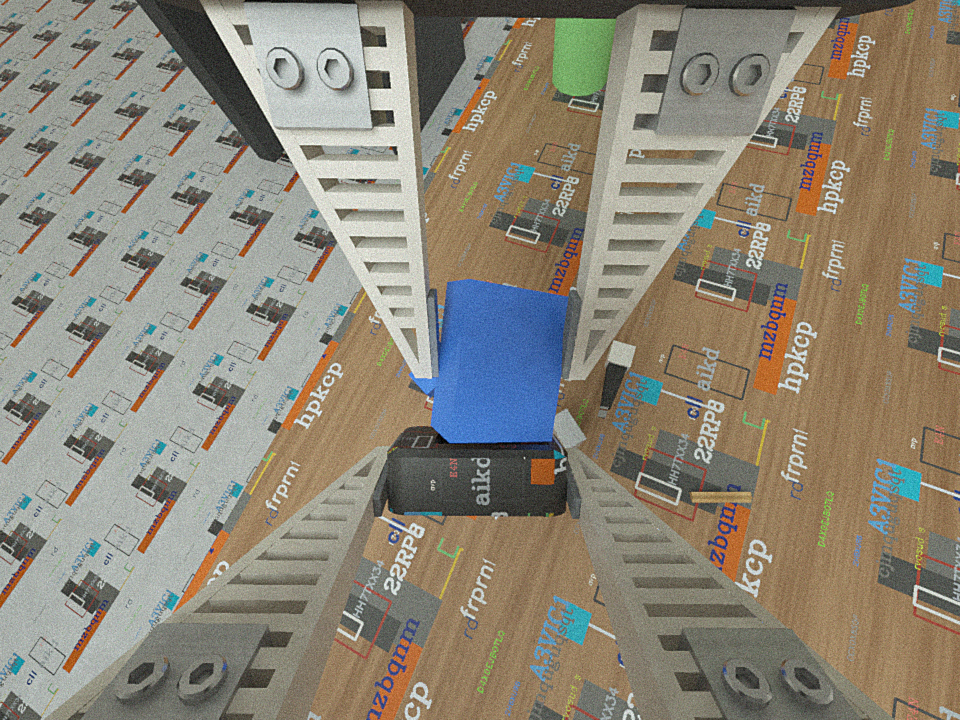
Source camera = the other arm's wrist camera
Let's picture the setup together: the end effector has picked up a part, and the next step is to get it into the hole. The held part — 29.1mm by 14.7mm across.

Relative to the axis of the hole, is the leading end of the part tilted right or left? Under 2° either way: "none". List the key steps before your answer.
Leading end at (490, 433)
30 mm back along its center line: (505, 321)
If it were straight, that would be at (492, 320)
The difference has a component of 13.0 px right
At about 3.83 px/mm, that's 13.0 / 3.83 = 3.4 mm
Its tail end leans asin(3.4 / 30) = 7° that way, so its leading end points left
=> left
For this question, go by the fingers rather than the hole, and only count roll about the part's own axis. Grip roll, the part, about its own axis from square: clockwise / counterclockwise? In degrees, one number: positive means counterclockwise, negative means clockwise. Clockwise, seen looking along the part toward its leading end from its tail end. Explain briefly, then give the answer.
Across its leading end, its midline runs from (439, 433) to (536, 433)
Square in the fingers, that would run from (436, 426) to (544, 440)
So it's rolled about 25° counterclockwise
=> 25
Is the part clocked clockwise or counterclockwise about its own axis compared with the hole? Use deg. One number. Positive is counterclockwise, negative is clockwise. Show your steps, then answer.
Across its leading end, its midline runs from (439, 433) to (536, 433)
Matched to the hole, that would run from (436, 426) to (544, 440)
So it's rolled about 25° counterclockwise
=> 25
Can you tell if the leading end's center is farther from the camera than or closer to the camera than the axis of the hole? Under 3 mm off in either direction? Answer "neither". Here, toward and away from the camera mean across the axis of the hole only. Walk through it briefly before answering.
Leading end at (490, 433), hole at (490, 436)
Gap along the axis ≈ 2.0 mm
Pushed straight in, it lands at (490, 440)
Its miss has a component of 4.6 px closer to the camera
Scale that way ≈ 1.02 px/mm
Offset = 4.6 / 1.02 = 4.5 mm
=> closer
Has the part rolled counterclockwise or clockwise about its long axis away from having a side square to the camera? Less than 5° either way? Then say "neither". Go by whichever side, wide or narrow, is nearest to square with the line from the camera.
counterclockwise
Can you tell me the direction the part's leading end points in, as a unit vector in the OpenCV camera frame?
[-0.12, 0.99, 0.09]
